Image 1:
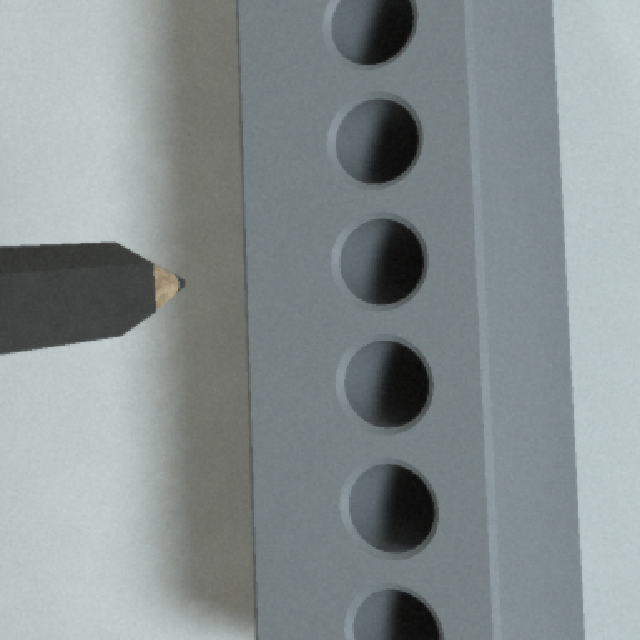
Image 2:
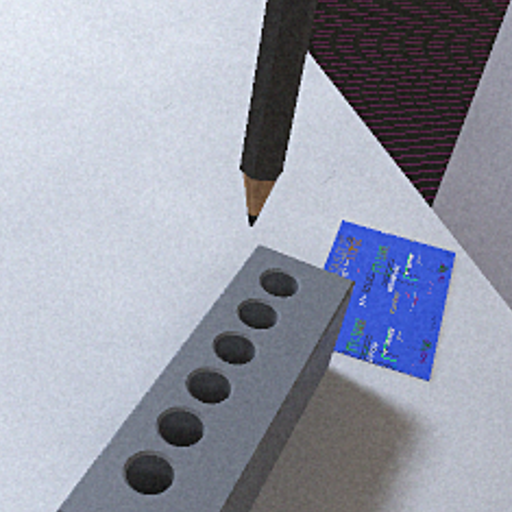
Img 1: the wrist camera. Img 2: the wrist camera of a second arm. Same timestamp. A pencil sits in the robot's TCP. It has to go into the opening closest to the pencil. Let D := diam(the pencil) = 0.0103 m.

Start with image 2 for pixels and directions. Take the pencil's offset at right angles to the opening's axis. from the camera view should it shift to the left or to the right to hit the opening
to the left
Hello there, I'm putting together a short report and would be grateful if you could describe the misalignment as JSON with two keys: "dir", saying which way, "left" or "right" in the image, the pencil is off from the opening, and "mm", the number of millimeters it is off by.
{"dir": "right", "mm": 3.8}
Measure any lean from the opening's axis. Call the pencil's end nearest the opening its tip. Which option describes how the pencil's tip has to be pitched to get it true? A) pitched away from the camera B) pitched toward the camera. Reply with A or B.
A
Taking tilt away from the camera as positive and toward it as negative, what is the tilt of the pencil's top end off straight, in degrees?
+5°
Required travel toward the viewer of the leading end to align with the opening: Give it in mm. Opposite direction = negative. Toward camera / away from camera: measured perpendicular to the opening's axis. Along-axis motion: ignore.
+4.3
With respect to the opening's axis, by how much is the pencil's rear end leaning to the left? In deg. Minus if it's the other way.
0
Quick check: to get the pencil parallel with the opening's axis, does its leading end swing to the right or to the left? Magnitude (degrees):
0°
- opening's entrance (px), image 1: (378, 261)
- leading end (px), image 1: (181, 282)
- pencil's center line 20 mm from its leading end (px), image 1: (94, 291)
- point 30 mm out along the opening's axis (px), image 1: (293, 249)
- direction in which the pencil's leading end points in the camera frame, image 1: [0.58, -0.02, 0.81]
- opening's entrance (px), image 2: (210, 385)
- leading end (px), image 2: (251, 225)
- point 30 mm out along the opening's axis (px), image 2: (221, 312)
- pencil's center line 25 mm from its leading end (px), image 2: (268, 130)
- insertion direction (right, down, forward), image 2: [-0.09, 0.68, 0.73]
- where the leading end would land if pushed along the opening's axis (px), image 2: (224, 376)
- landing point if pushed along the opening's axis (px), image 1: (365, 297)
